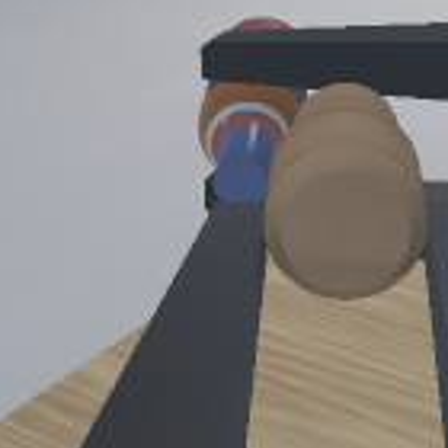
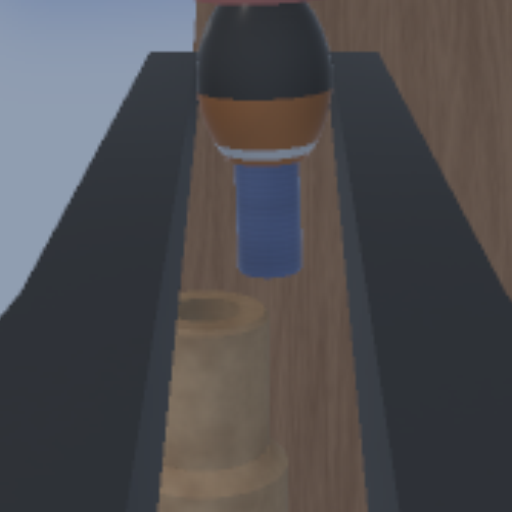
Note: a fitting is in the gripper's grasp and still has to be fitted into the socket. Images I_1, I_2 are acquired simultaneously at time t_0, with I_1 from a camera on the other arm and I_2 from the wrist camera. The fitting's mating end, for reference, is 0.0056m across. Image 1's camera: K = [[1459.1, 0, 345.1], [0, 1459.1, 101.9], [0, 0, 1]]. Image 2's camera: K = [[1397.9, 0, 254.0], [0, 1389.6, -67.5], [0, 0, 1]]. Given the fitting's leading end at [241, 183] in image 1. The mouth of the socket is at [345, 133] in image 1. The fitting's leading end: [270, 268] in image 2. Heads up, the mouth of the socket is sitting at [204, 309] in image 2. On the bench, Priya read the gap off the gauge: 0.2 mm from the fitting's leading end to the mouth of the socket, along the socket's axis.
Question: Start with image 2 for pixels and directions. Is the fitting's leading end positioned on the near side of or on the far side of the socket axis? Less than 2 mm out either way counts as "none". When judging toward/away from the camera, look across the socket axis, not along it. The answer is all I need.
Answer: far side

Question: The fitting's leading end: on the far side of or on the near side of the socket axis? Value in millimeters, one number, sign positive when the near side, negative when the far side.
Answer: -10.2

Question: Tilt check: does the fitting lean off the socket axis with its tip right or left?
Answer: right
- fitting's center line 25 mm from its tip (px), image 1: [256, 100]
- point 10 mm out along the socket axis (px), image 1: [345, 103]
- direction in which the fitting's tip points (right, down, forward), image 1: [0.00, 0.33, -0.94]
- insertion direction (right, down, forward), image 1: [0.00, 0.30, -0.96]
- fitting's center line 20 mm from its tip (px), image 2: [263, 43]
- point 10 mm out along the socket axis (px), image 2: [204, 187]
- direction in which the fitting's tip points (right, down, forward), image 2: [0.03, 1.00, 0.06]
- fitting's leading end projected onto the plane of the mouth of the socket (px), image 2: [270, 271]
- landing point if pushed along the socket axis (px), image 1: [241, 184]
